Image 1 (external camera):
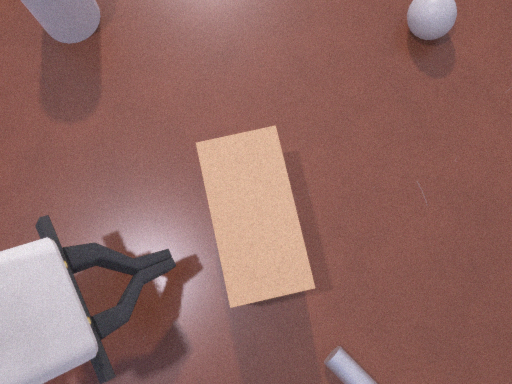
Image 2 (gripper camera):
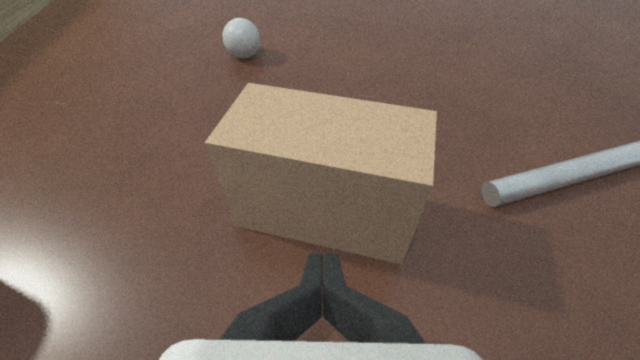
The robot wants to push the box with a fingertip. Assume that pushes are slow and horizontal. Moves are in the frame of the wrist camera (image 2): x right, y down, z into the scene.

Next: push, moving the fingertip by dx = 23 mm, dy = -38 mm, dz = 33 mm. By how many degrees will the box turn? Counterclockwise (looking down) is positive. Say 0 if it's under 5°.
20

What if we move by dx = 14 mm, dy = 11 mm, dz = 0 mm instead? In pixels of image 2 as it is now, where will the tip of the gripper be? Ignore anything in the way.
(354, 294)
